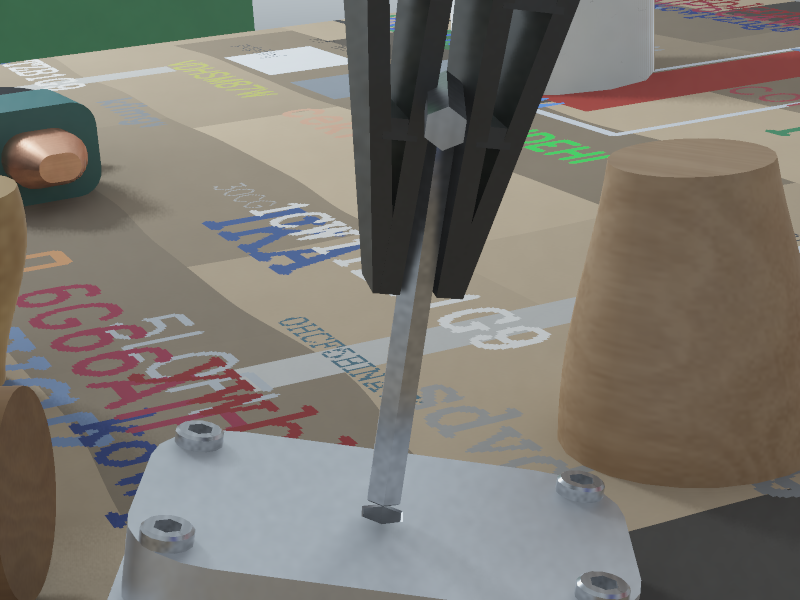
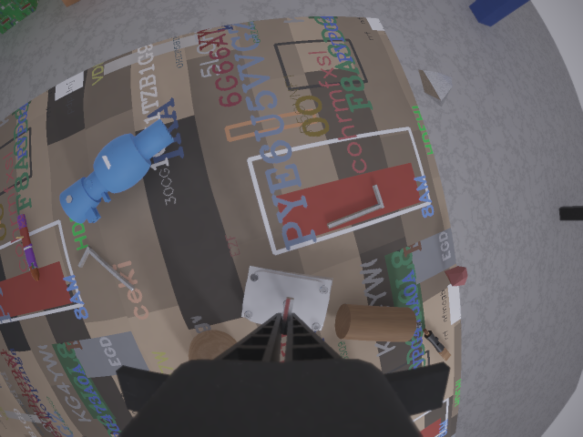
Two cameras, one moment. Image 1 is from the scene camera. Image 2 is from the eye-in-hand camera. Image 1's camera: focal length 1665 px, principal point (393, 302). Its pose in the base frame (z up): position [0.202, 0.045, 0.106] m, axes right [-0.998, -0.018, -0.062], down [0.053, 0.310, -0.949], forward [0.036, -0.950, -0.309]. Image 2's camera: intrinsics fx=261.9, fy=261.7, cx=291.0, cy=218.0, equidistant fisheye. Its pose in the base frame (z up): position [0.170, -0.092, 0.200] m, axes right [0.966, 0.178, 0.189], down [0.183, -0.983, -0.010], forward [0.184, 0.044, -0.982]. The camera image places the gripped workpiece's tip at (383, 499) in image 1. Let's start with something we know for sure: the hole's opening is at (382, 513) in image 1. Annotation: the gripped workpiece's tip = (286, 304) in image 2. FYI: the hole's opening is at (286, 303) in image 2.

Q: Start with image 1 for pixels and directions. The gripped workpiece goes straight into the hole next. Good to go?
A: Yes. It's lined up and straight, so guide it straight in.
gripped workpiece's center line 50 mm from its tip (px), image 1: (441, 111)
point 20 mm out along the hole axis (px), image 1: (404, 366)
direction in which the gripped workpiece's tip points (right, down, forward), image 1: [-0.14, 0.94, 0.32]
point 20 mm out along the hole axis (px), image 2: (285, 311)
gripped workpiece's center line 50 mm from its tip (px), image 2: (284, 328)
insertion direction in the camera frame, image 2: [0.00, 0.05, 1.00]
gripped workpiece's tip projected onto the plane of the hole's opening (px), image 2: (286, 303)
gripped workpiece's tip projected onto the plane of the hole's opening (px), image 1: (381, 513)
